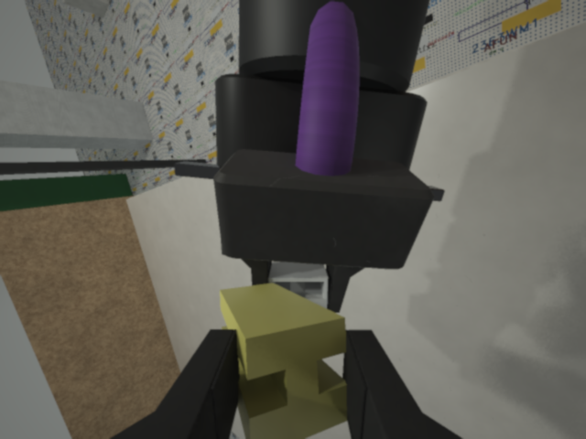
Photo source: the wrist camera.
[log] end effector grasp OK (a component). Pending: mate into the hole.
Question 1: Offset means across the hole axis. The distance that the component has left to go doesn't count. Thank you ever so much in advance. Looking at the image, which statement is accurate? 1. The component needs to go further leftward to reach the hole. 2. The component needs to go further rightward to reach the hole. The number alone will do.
2
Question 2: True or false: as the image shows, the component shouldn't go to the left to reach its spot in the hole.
True
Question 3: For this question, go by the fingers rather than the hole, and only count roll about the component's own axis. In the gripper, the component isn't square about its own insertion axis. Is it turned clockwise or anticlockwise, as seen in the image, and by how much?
anticlockwise, 3.5°
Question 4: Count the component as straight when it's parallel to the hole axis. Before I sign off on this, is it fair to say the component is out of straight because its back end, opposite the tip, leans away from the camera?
No
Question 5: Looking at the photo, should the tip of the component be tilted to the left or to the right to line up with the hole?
To the right.
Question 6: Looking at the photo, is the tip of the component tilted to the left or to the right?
To the left.
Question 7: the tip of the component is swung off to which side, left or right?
left
